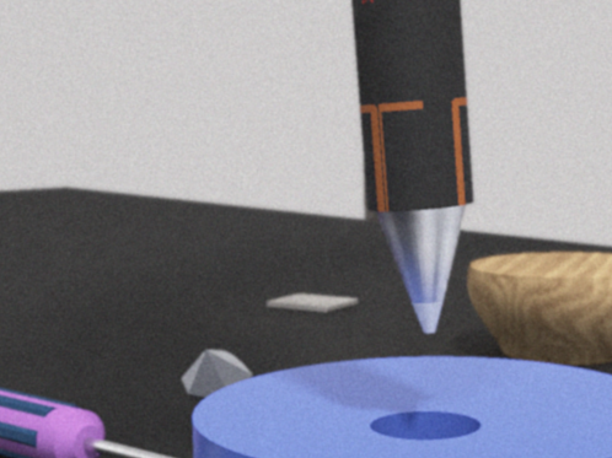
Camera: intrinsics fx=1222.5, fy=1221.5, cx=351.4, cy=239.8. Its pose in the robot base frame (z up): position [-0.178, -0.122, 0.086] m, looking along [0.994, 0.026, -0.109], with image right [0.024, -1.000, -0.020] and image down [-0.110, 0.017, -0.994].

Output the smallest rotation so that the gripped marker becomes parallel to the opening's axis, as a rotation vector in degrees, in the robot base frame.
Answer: [3, 0, 0]

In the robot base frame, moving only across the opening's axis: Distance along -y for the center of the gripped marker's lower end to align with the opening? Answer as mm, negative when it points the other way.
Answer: -1

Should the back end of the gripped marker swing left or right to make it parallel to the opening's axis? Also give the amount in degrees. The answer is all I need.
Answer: right, 3.3°

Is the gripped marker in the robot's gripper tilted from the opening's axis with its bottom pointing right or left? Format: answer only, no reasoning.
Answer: right

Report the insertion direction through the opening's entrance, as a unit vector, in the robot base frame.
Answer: [0.00, 0.00, -1.00]

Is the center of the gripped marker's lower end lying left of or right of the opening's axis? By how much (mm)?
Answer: right, 1 mm
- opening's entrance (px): [425, 424]
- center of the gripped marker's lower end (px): [429, 332]
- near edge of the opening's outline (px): [425, 440]
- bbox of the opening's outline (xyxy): [370, 411, 481, 440]
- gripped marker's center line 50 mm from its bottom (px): [408, 41]
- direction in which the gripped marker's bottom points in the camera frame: [0.08, 0.99, 0.11]
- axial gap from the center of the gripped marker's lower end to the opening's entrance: 16 mm
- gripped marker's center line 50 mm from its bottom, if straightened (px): [425, 41]
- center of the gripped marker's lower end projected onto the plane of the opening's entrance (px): [430, 424]
